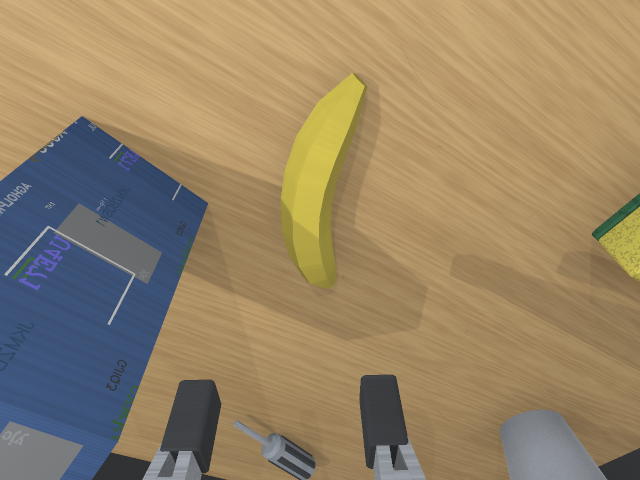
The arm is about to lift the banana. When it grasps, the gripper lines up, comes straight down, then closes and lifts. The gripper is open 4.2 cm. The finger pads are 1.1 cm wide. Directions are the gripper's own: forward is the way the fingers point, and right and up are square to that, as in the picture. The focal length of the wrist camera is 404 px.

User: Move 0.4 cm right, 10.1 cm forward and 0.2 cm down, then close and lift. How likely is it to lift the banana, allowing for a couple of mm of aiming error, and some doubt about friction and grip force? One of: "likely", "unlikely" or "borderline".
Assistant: borderline
